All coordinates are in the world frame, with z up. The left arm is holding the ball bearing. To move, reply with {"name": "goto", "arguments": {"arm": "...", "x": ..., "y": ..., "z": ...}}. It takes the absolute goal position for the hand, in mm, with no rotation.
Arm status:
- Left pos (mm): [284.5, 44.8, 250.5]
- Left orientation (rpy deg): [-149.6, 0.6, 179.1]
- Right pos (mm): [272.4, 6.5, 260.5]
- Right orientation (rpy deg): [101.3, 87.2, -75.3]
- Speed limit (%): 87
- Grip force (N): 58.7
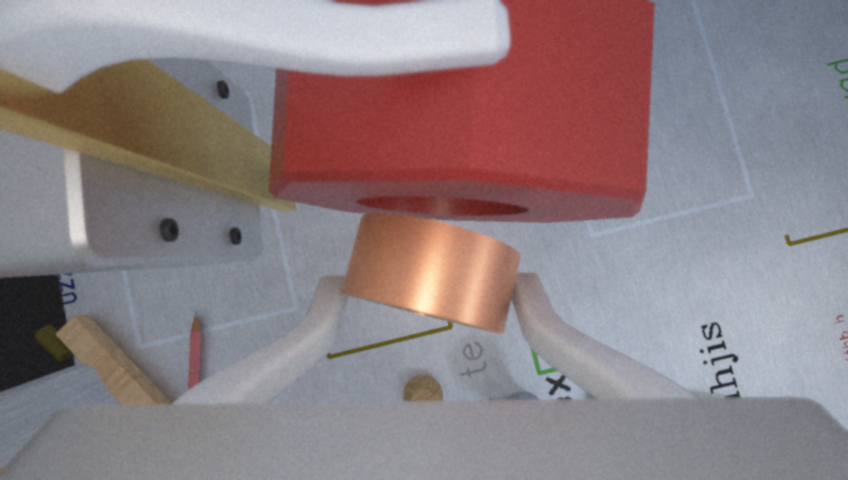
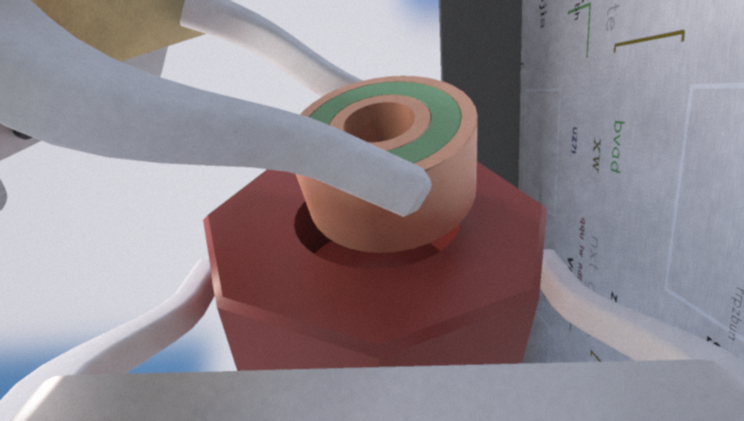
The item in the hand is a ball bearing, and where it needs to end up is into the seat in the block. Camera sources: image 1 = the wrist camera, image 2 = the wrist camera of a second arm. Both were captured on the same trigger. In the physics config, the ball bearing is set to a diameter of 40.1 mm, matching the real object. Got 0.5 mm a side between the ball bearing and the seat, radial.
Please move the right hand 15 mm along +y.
{"name": "goto", "arguments": {"arm": "right", "x": 272.4, "y": 21.5, "z": 260.5}}
